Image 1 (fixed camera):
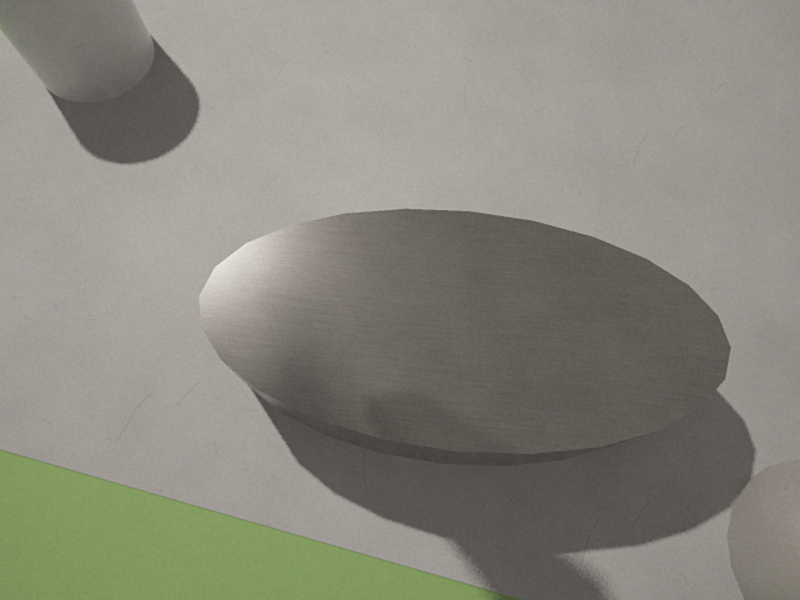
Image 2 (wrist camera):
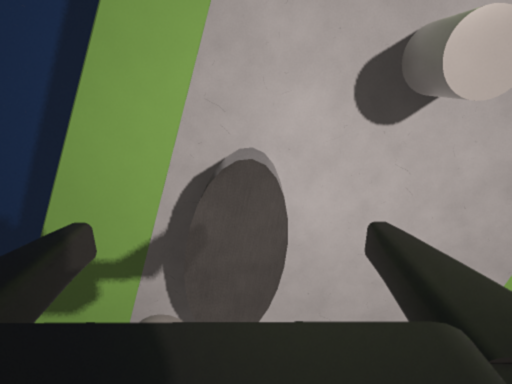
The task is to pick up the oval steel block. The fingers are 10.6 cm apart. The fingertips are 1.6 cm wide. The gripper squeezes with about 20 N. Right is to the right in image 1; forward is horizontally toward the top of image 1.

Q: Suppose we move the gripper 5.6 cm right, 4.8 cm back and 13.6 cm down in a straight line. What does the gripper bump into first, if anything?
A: The oval steel block
